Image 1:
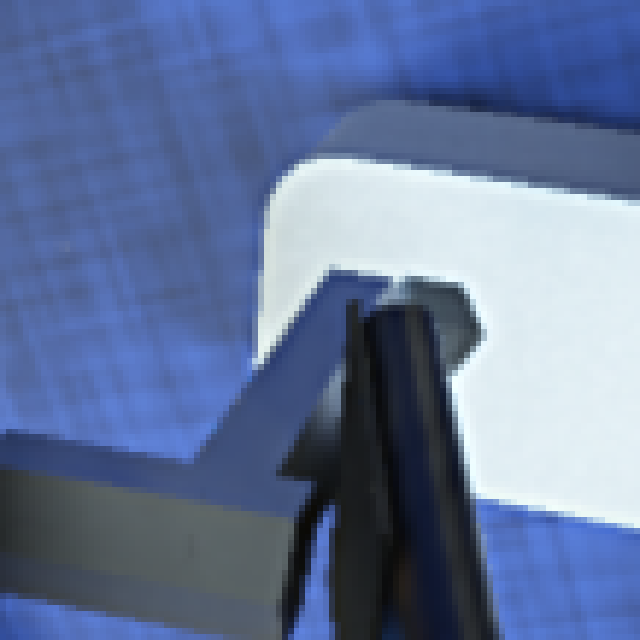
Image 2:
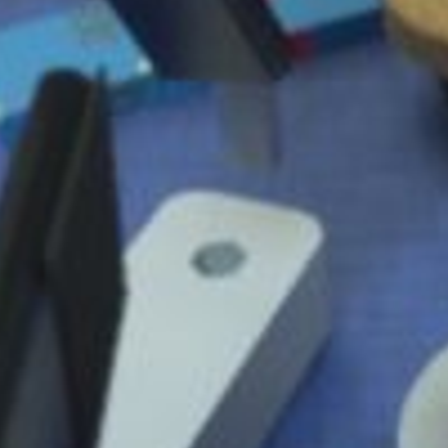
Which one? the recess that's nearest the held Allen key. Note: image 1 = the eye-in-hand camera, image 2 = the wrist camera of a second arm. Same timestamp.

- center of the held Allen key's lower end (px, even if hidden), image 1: (357, 320)
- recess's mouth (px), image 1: (429, 326)
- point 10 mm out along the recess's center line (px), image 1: (401, 372)
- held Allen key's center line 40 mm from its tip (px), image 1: (204, 573)
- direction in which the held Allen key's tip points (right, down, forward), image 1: [0.27, -0.36, 0.89]
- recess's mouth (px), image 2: (218, 259)
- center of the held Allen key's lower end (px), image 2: (254, 163)
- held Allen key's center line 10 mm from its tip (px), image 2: (247, 108)
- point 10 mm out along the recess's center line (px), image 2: (210, 209)
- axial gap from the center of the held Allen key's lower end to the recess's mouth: 19.0 mm
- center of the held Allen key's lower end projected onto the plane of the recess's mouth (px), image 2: (267, 262)
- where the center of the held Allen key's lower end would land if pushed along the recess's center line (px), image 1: (416, 237)

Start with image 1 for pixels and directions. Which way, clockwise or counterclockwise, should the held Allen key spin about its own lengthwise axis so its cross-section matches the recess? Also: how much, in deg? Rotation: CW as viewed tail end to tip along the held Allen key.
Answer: 0°

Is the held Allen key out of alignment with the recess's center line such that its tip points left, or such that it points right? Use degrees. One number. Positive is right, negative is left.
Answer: -3

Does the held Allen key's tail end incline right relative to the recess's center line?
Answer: yes

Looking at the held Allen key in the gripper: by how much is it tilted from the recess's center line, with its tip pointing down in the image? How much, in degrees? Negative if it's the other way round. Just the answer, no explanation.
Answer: 2

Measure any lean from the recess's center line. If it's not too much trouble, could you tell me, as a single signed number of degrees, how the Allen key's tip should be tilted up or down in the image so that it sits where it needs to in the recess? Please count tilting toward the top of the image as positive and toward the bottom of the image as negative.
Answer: +2°

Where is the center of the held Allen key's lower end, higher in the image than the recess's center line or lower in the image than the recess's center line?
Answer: higher

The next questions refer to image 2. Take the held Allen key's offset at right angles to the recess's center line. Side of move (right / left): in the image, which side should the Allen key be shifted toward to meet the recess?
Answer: Left
